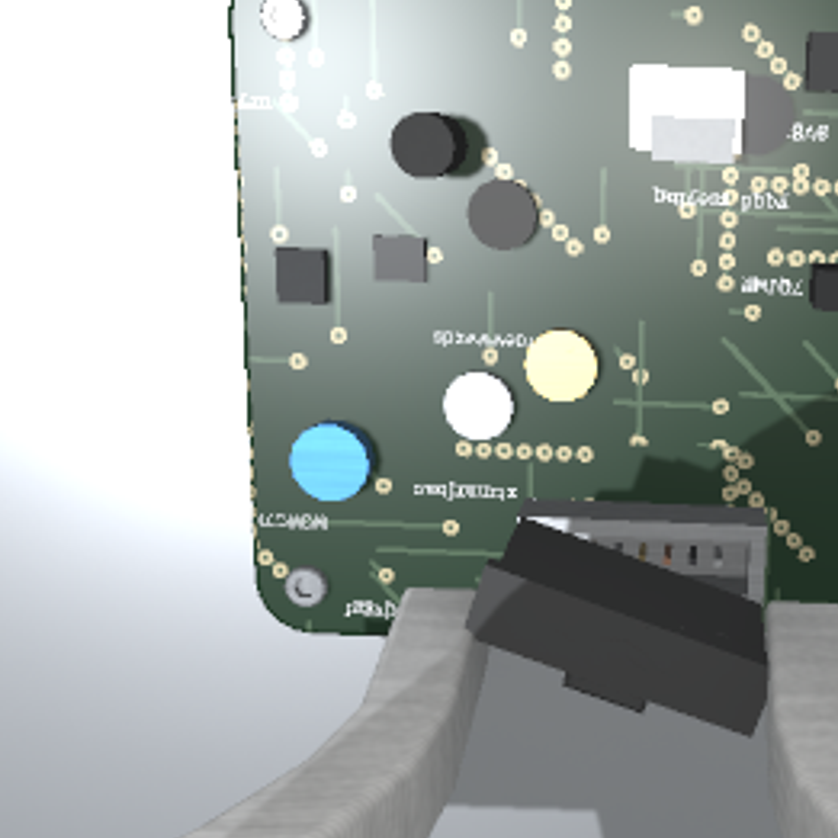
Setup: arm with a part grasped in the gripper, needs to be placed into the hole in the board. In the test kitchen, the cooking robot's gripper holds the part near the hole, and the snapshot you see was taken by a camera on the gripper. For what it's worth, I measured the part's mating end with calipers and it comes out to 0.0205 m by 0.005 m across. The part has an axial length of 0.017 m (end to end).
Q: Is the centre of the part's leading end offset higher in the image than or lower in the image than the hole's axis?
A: Higher

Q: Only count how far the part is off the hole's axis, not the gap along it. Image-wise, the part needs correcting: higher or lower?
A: Lower

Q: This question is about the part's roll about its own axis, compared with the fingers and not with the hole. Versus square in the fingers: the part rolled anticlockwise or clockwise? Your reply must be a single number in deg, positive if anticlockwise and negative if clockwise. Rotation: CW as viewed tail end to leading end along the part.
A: -19

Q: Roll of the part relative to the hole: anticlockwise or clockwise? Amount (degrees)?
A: Clockwise, 19°

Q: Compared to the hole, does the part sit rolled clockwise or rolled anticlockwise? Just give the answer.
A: Clockwise
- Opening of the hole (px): [640, 564]
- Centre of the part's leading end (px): [632, 586]
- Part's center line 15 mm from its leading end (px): [622, 645]
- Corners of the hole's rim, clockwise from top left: [533, 532], [749, 541], [747, 595], [532, 586]
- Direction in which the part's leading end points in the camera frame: [-0.02, -0.31, 0.95]
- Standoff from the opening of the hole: 25.3 mm
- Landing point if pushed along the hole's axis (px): [644, 513]
